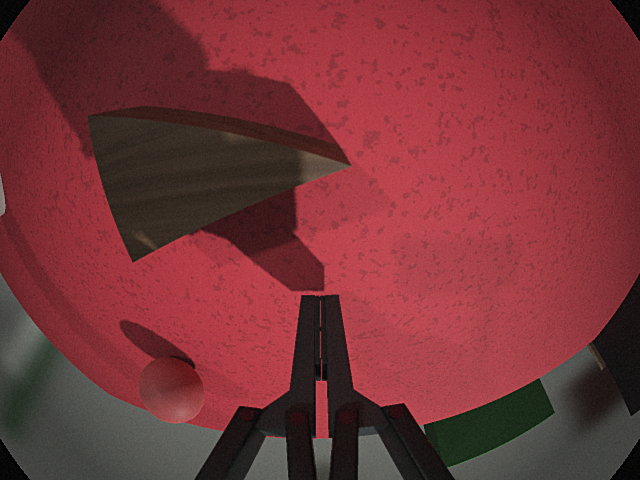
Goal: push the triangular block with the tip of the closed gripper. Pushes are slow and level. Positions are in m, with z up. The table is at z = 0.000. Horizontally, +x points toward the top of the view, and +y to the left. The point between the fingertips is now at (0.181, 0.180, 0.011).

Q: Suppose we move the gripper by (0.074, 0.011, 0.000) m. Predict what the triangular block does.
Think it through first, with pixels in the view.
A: The push goes from (320, 307) to (283, 139).
In the view, it goes mostly up.
The center of mass is at (185, 167). Projected to the push's height, it's at (191, 164).
The push's line passes right of the center of mass.
Pushing up, right of the center of mass, turns it counterclockwise.
Answer: It slides, and turns counterclockwise by about 25° (seen from above).
